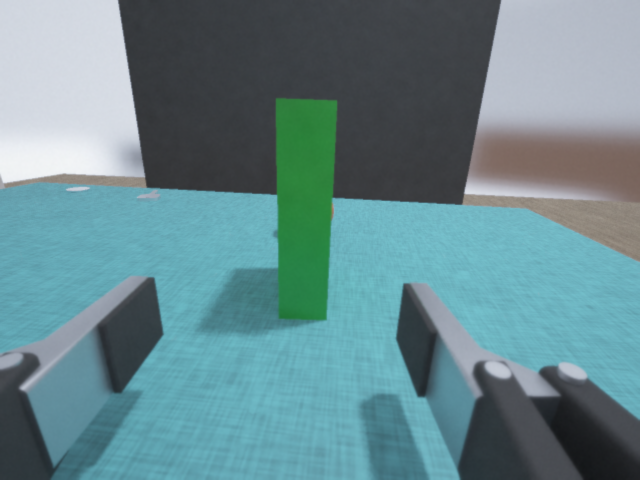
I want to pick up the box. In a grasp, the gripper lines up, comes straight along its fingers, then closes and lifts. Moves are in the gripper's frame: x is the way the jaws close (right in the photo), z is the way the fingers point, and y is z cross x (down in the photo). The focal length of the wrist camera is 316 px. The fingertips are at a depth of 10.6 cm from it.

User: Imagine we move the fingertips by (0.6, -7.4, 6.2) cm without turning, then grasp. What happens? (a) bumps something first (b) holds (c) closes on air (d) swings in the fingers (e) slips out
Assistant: b

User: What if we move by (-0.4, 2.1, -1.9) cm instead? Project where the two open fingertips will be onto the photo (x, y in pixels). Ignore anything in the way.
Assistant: (127, 399) and (392, 403)

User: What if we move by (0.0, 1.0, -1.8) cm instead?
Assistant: (135, 369) and (410, 374)
